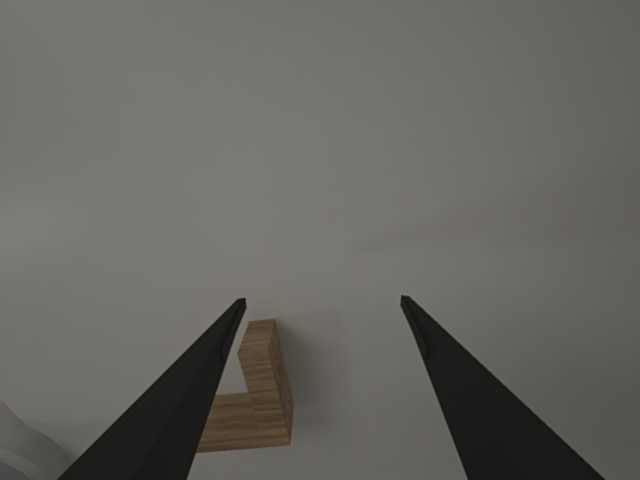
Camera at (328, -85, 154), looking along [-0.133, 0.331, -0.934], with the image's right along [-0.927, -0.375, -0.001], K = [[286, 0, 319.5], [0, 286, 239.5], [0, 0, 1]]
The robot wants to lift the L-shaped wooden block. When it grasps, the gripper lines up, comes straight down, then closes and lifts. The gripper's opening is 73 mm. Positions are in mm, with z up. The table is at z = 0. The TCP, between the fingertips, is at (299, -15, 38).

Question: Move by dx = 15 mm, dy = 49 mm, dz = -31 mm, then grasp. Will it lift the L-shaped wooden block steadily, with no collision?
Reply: Yes.

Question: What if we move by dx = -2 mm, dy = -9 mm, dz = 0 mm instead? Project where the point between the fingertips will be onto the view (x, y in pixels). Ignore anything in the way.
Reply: (333, 286)

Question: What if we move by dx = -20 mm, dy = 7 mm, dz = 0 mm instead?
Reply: (355, 325)
